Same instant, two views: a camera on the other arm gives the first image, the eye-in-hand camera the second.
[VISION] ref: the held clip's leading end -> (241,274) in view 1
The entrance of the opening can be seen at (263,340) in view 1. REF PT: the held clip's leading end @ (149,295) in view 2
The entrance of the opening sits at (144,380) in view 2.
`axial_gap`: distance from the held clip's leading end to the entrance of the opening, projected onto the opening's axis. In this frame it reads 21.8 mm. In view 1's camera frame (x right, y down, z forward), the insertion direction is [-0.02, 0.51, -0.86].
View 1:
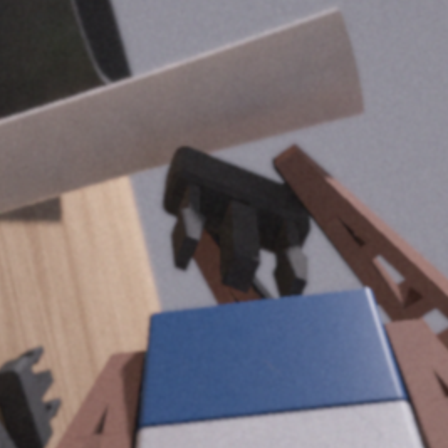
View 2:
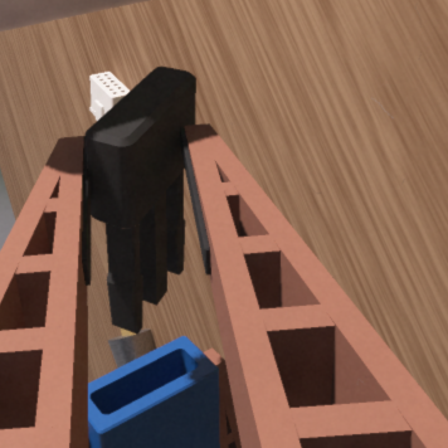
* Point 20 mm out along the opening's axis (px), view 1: (256,276)
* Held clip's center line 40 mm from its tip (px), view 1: (235,193)
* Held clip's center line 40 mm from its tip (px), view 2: (143,120)
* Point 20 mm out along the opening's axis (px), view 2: (139,306)
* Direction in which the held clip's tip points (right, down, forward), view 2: [0.06, 0.85, 0.52]
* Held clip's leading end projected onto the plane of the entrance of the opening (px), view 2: (154,375)
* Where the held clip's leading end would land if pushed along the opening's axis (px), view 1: (246,343)
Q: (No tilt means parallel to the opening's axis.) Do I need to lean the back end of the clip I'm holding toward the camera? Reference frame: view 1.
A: Yes.
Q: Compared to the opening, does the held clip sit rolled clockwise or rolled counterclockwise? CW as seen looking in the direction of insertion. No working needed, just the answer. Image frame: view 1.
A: Counterclockwise
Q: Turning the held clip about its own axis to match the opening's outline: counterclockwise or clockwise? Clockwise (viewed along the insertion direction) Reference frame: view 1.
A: Clockwise
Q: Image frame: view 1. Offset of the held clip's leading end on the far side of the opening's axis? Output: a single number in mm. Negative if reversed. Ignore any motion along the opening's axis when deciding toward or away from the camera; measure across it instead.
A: 0.2
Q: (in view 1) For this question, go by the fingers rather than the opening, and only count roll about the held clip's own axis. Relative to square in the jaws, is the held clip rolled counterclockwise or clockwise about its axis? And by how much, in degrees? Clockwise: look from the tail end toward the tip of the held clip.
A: Clockwise, 31 deg
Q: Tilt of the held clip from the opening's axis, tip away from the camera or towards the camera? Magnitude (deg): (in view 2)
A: Away, 3 deg
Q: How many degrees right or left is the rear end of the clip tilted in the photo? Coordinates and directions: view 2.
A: 2° right.
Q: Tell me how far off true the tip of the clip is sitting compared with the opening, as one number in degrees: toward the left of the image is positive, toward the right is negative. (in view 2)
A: 2°
